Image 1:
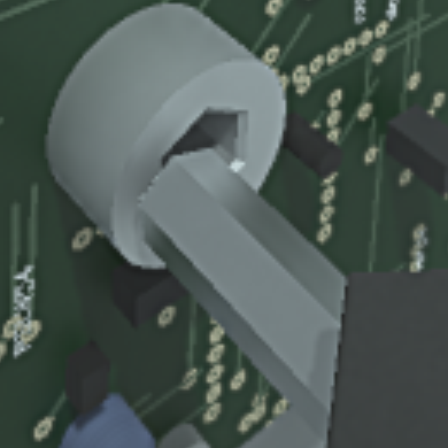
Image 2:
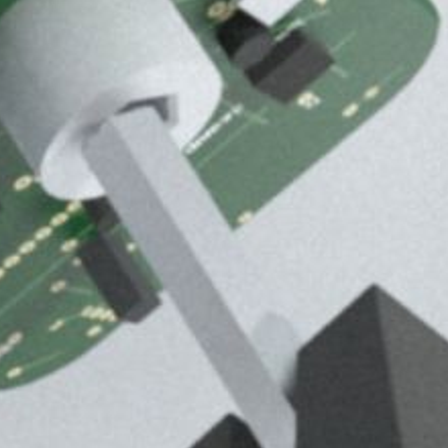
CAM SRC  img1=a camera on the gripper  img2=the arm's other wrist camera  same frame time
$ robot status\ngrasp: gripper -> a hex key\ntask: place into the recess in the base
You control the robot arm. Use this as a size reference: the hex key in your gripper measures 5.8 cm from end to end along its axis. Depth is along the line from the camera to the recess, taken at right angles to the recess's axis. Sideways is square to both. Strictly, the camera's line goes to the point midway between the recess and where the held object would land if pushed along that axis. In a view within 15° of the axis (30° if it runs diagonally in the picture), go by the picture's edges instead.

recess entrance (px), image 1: (204, 161)
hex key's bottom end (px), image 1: (174, 190)
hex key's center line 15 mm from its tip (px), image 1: (296, 316)
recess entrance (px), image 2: (132, 132)
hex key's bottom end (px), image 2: (119, 134)
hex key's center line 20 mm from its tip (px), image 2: (251, 346)
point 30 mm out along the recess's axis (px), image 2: (335, 441)
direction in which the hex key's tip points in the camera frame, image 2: [-0.52, -0.84, 0.17]
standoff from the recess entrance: 1.1 mm
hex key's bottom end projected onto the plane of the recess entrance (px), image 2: (111, 122)
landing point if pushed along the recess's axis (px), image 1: (166, 182)
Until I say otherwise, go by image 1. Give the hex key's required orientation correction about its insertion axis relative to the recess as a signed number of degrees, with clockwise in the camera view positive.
11.4°
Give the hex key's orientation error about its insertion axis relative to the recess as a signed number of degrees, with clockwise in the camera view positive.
-11.4°
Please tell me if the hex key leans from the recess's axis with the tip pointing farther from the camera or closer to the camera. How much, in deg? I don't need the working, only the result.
closer, 0.9°
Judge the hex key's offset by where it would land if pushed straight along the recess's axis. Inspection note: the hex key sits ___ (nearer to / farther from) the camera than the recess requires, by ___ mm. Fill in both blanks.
Nearer to, 2.1 mm
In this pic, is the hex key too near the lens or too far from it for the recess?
Too near
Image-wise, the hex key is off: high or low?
Low
